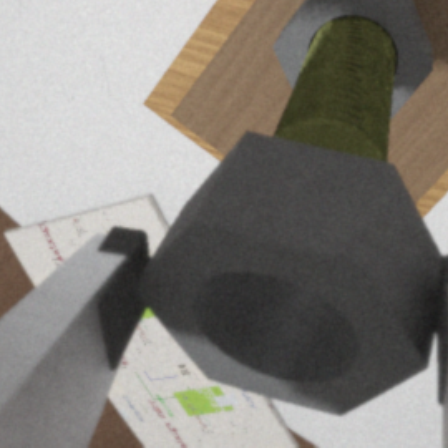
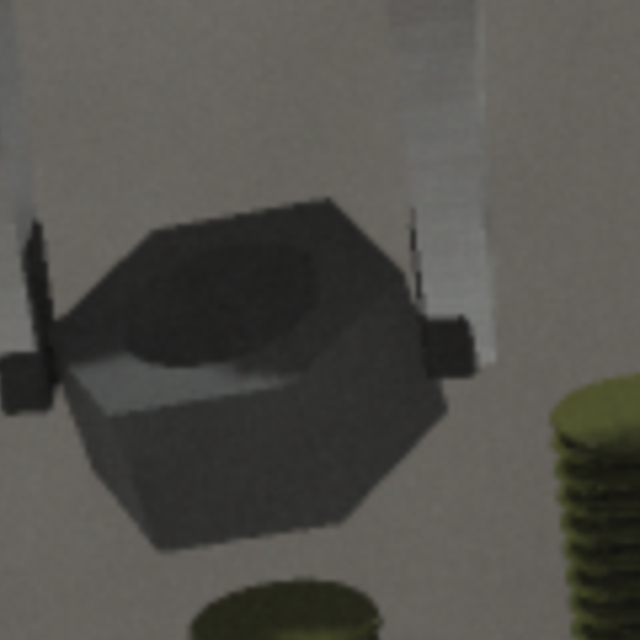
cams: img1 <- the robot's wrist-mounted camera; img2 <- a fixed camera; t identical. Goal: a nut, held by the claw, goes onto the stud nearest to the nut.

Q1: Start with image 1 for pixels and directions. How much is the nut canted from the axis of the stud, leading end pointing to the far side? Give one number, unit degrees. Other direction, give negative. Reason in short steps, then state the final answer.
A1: If it were straight, the nut would be seen about 33° from end-on
It's seen about 48° from end-on
Its back end leans 48 - 33 = 15° to the far side, so its leading end points to the near side
Answer: -15

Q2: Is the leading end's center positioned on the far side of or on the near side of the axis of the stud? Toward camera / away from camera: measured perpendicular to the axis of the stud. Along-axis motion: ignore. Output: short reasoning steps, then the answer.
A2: Image 1: leading end at [313, 236], stud at [323, 176]
Image 2: leading end at [269, 443], stud at [282, 616]
Let g be the gap along the axis, d the offset away from image 1's camera, and s the offset to the right in image 1
s ≈ 0.6 mm
In image 1 it looks 8.2 mm out along the axis: 0.48 g + 0.88 d = 8.2
In image 2 it looks 17.2 mm out along the axis: 0.92 g - 0.38 d - 0.12 s = 17.2
Solving: g = 18.5 mm, d = -0.8 mm
Answer: near side

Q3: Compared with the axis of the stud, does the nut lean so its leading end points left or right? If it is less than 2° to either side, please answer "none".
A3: right
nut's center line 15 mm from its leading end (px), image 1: [278, 319]
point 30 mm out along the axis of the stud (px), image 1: [294, 289]
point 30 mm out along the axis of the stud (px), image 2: [248, 337]
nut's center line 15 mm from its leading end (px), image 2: [227, 320]
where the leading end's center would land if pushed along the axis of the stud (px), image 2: [290, 613]
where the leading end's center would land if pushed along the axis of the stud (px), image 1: [328, 173]

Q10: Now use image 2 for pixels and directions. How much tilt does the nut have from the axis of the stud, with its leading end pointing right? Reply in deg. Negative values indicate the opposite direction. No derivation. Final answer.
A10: 10

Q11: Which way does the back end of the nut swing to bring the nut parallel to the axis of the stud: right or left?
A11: right
